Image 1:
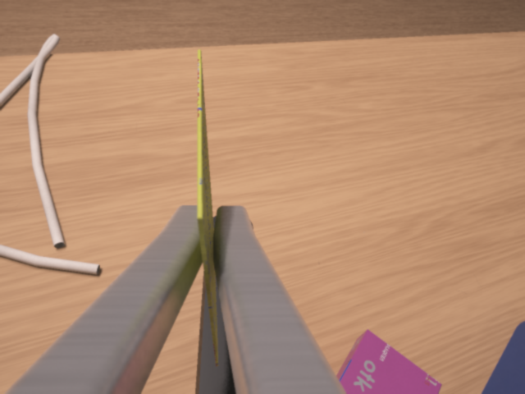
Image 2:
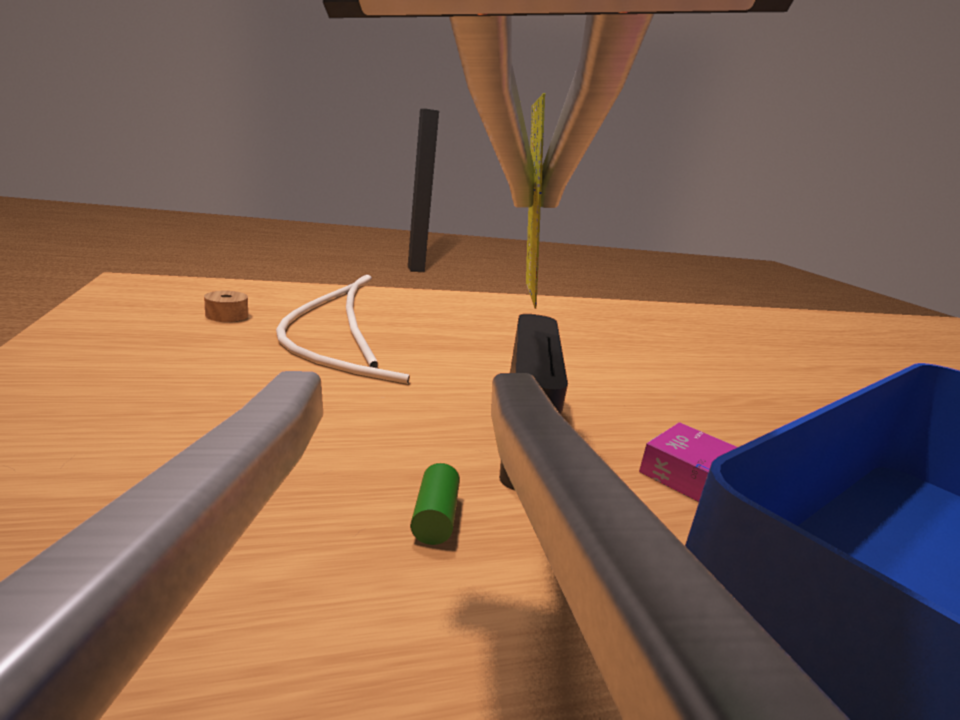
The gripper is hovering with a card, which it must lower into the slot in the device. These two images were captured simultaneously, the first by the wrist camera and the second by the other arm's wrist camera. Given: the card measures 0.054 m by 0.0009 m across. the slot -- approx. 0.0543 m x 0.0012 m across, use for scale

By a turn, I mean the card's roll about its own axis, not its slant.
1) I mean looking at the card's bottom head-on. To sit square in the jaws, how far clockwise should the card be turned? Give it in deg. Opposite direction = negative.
-4.1
